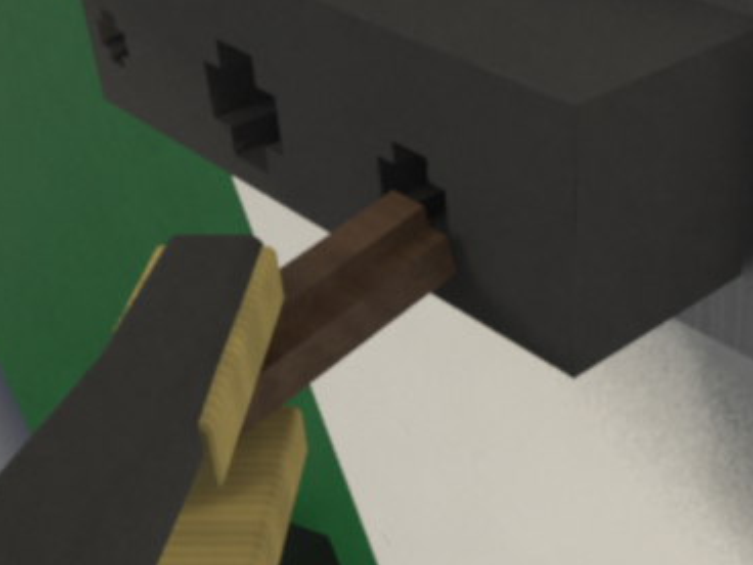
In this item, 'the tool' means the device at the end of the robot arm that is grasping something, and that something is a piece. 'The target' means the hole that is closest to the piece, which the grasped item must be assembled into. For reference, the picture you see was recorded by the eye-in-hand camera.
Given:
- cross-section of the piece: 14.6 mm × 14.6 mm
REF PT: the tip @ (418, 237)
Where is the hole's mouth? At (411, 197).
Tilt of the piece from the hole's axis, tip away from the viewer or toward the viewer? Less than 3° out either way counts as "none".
Toward

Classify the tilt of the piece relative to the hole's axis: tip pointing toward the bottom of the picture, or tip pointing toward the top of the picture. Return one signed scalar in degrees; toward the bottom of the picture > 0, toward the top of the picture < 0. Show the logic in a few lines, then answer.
Tip at (418, 237)
20 mm back along its center line: (315, 312)
If it were straight, that would be at (308, 288)
The difference has a component of 24.6 px toward the bottom of the picture
At about 7.15 px/mm, that's 24.6 / 7.15 = 3.4 mm
Its tail end leans asin(3.4 / 20) = 10° that way, so its tip points toward the top of the picture
So: -10
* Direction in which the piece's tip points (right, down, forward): [0.69, -0.57, 0.45]
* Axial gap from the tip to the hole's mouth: 1.7 mm
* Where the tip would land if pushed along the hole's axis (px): (427, 233)
